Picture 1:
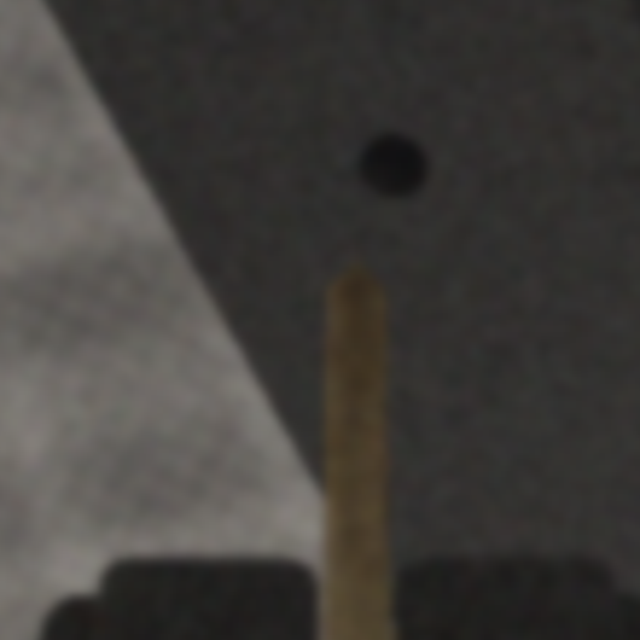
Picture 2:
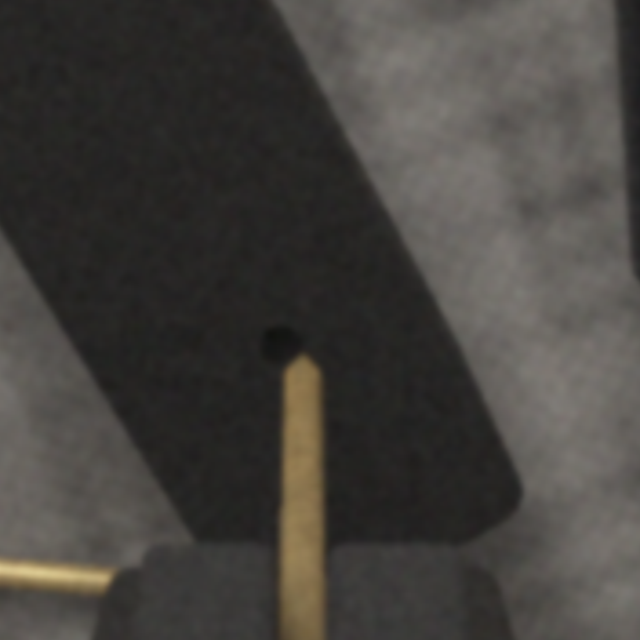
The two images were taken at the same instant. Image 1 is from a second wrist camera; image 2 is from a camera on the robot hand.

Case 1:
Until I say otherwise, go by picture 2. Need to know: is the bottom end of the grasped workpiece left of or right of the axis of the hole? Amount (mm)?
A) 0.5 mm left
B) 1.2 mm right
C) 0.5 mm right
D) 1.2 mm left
B

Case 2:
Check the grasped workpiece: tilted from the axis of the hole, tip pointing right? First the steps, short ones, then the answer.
Tip at (303, 357)
30 mm back along its center line: (303, 586)
If it were straight, that would be at (371, 584)
The difference has a component of 66.0 px left
At about 18.96 px/mm, that's 66.0 / 18.96 = 3.5 mm
Its tail end leans asin(3.5 / 30) = 7° that way, so its tip points right
So: yes

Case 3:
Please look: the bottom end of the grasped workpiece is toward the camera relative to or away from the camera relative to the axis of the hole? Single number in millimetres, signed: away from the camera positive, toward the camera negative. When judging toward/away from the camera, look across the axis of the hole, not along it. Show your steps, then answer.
Picture 2: tip at (303, 357), hole at (280, 345)
Picture 1: tip at (356, 264), hole at (393, 166)
Let g be the gap along the axis, d the offset away from picture 2's camera, and s the offset to the right in picture 2
s ≈ 1.2 mm
In picture 2 it looks 1.1 mm out along the axis: 0.41 g + 0.91 d - 0.01 s = 1.1
In picture 1 it looks 4.2 mm out along the axis: 0.39 g - 0.8 d + 0.45 s = 4.2
Solving: g = 6.2 mm, d = -1.6 mm
So: -1.6
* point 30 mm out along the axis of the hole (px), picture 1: (296, 496)
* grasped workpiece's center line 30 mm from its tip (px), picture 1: (356, 632)
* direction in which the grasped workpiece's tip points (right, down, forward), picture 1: [0.00, -0.39, 0.92]
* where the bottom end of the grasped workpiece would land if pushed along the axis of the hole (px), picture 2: (291, 320)
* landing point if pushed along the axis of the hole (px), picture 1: (374, 205)
